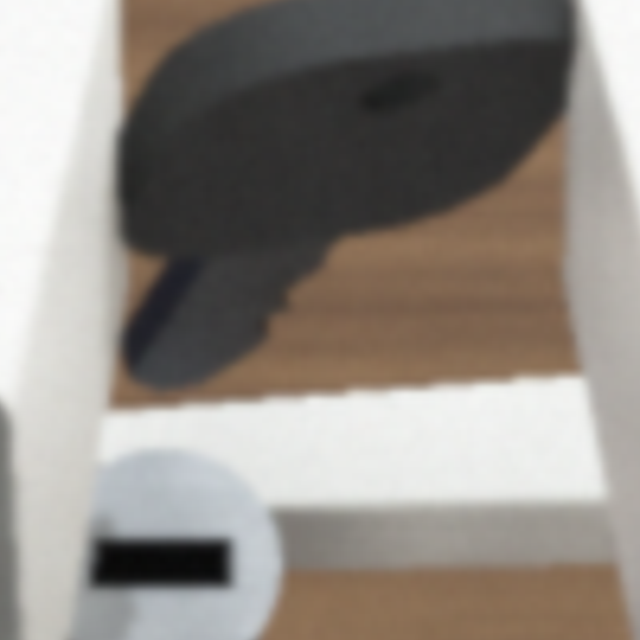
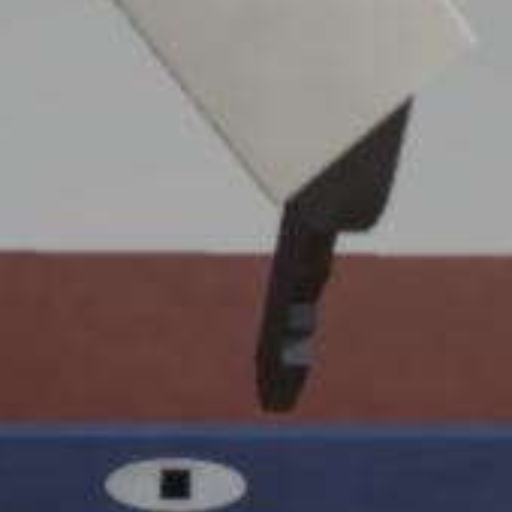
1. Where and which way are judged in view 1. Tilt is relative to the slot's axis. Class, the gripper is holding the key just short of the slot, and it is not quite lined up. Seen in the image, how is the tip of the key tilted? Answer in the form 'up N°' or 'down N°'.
down 7°
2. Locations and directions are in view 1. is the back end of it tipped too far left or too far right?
right
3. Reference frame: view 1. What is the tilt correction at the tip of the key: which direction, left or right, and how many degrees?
Right, 13°
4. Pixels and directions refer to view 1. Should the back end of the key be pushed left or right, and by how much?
Left, 13°
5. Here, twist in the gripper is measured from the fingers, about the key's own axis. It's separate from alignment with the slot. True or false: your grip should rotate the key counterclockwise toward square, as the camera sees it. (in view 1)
False
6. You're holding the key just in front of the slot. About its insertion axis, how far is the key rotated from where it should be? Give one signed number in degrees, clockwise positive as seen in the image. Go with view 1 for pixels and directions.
-15°
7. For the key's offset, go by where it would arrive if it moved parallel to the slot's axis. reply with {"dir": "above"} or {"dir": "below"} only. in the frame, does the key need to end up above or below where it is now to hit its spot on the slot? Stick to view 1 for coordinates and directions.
{"dir": "below"}
